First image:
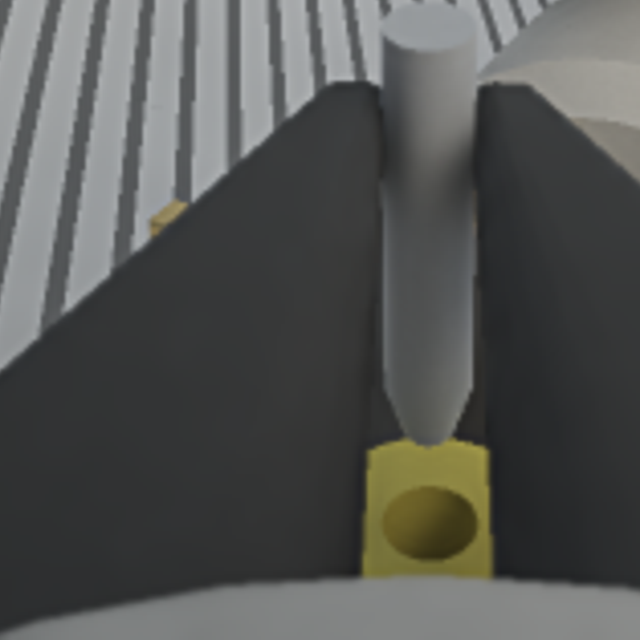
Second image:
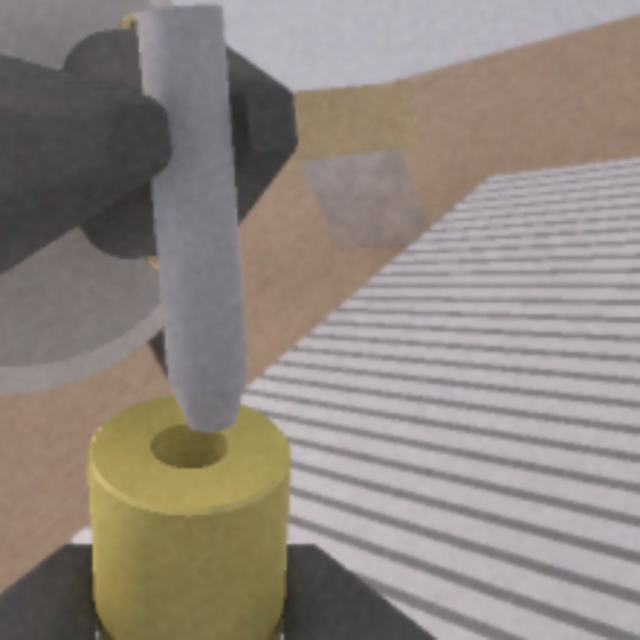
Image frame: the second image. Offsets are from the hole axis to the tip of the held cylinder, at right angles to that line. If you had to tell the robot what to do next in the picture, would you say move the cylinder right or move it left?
I'd say move it left.
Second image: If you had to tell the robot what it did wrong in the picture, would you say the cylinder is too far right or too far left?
I'd say it's too far right.
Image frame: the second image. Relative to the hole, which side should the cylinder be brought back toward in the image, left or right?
Left
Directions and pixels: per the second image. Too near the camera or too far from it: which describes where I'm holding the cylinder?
Too near the camera.
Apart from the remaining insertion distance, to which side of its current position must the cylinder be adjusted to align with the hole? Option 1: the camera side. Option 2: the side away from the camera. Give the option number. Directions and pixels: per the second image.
2
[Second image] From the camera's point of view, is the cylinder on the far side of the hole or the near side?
The near side
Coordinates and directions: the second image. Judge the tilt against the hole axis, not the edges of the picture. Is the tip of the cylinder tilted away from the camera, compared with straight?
No
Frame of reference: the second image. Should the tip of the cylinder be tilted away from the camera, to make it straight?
Yes
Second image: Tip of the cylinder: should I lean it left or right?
Left.
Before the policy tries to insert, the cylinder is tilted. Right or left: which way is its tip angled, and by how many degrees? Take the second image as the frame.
Right, 4.7 degrees
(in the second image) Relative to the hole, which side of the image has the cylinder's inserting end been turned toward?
Right
